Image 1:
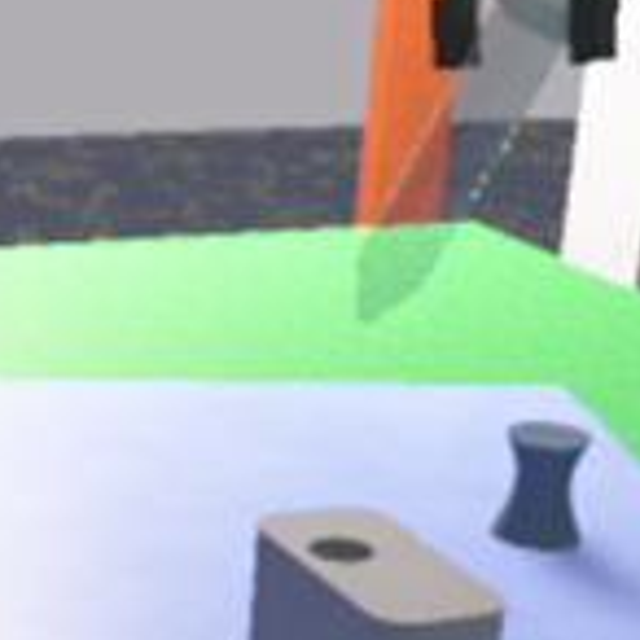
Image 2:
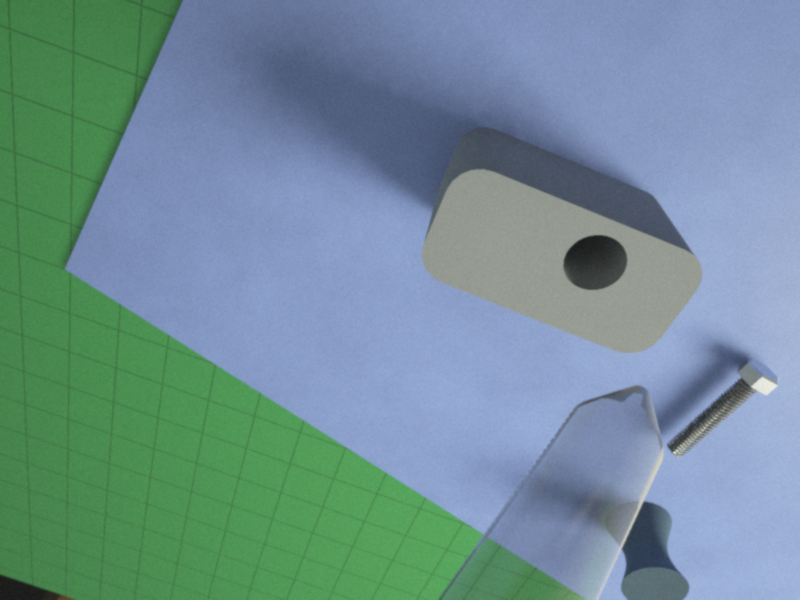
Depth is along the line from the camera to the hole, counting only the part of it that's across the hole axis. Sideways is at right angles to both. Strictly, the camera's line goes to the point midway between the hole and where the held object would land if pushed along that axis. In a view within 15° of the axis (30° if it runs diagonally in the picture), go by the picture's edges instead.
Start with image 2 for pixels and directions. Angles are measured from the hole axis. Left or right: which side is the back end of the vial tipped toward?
Left
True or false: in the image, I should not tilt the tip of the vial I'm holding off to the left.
False
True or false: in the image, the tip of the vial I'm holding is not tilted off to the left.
True
